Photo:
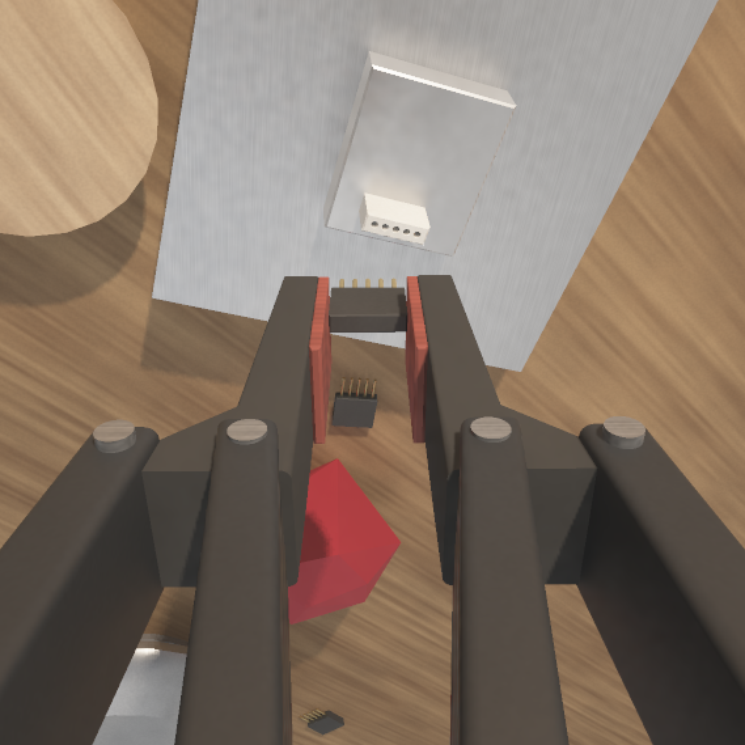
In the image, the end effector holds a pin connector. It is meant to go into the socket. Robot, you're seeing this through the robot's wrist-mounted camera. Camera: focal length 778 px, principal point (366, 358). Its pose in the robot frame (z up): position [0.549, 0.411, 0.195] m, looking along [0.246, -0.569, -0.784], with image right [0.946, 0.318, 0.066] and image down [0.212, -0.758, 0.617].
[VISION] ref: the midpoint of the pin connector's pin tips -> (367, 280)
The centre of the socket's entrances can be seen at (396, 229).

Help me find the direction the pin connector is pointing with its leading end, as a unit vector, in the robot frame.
[0.12, -0.15, -0.98]
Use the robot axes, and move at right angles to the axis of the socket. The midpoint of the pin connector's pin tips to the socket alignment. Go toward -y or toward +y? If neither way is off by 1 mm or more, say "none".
none
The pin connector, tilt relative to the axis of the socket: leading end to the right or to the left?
right
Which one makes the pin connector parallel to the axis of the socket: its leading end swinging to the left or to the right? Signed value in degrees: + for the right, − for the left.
-2
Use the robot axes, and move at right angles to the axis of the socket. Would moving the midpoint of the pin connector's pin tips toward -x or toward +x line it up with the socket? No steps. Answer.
+x
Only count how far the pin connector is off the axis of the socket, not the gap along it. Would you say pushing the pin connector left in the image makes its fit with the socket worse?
Yes
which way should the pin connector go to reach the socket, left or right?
right
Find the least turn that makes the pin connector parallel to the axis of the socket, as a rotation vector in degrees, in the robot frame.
[9, 7, 0]
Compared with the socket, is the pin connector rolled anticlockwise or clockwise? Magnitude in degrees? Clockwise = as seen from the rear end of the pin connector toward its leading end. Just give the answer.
17 deg anticlockwise
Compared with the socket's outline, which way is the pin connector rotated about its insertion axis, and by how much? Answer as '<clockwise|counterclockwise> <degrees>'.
counterclockwise 17
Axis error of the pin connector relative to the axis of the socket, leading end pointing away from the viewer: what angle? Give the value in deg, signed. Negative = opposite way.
11
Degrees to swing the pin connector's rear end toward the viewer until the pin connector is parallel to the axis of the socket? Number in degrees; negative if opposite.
-11
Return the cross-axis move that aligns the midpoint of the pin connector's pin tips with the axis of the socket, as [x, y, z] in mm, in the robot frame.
[8.8, -0.6, 0.0]
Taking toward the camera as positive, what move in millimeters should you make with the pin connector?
-4.6 mm
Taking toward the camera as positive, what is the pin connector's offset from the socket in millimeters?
4.6 mm
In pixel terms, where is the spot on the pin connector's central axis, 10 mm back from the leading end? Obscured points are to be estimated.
(368, 301)
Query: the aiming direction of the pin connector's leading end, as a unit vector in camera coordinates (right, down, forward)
[0.00, -0.47, 0.88]
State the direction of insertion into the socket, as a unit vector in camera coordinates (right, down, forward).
[-0.07, -0.62, 0.78]
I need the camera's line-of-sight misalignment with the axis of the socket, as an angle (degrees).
29
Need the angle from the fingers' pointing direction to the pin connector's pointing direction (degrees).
0
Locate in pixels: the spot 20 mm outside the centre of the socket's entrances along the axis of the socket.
(405, 277)
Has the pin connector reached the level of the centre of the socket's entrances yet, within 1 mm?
no
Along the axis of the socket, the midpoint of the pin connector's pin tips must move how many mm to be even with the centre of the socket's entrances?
26.2 mm
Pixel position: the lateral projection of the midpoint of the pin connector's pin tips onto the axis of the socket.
(408, 293)
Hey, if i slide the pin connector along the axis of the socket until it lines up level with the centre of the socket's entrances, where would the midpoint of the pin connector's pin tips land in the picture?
(359, 217)
